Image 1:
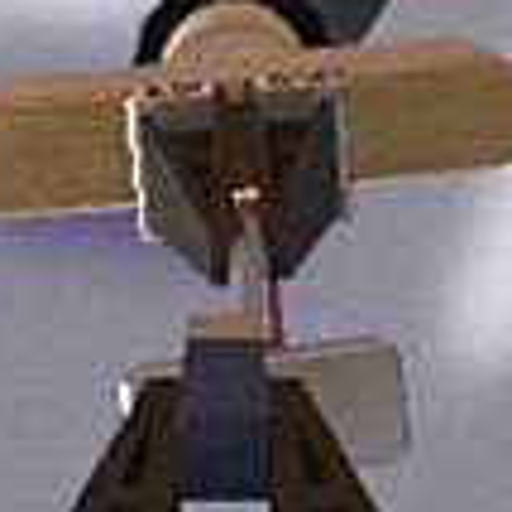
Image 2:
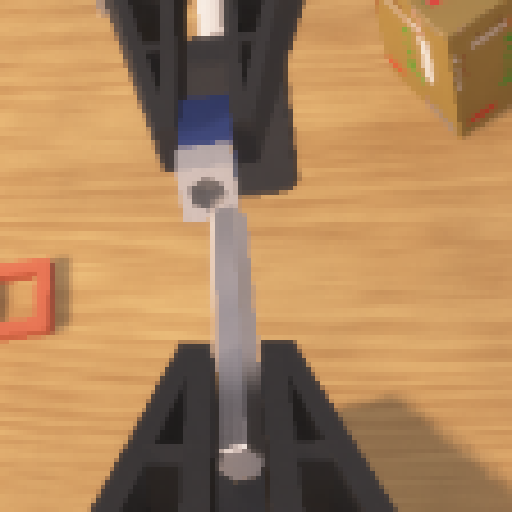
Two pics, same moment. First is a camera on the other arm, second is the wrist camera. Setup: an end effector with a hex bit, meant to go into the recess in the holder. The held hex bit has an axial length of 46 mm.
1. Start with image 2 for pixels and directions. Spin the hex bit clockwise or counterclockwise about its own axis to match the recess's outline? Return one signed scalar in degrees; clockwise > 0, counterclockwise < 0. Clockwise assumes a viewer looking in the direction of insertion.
-19
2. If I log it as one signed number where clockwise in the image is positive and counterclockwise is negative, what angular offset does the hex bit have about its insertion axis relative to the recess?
19°
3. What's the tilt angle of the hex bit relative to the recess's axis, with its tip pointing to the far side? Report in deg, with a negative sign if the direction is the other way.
2
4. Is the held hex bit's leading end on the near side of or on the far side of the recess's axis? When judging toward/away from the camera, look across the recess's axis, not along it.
near side
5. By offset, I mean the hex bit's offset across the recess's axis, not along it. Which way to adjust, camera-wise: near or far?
Far.
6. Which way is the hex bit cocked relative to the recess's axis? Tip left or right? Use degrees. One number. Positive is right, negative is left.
-1
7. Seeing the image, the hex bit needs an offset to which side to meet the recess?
The left
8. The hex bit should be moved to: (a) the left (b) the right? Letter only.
a
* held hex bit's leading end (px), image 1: (249, 330)
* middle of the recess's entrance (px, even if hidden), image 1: (224, 351)
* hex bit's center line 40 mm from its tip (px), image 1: (248, 239)
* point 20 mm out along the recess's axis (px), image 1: (224, 288)
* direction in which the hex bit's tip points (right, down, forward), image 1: [0.00, 0.02, -1.00]
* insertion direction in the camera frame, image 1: [0.02, 0.05, -1.00]
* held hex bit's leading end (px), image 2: (228, 220)
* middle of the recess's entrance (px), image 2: (208, 194)
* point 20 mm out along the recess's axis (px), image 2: (207, 274)
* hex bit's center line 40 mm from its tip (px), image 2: (239, 426)
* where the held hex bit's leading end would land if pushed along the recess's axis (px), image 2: (227, 179)
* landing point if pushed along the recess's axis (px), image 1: (252, 369)
